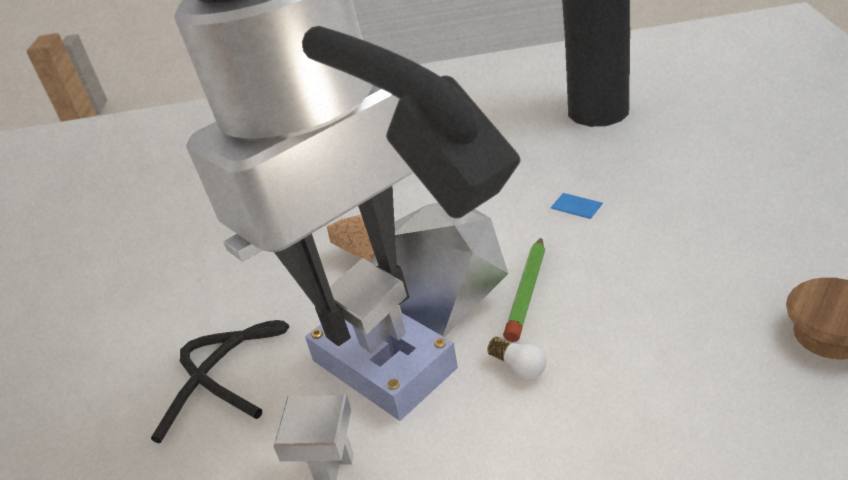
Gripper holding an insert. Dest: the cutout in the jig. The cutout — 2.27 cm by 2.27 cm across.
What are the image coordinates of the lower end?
(379, 336)

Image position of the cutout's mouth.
(388, 351)

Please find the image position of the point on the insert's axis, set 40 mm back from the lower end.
(363, 292)

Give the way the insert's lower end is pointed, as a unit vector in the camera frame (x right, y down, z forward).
[0.17, 0.69, 0.71]

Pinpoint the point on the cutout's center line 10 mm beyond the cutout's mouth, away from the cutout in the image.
(385, 339)

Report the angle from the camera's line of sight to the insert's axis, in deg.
39°

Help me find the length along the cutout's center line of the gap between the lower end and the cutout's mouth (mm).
8.7 mm

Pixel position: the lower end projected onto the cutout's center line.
(386, 340)

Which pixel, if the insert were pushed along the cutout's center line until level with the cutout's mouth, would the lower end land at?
(382, 347)

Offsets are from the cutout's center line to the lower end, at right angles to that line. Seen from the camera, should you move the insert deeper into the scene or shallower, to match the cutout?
Shallower

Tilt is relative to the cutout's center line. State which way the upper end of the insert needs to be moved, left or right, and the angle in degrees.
Right, 3 degrees

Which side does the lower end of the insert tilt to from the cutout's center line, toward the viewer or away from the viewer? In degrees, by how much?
away, 7°
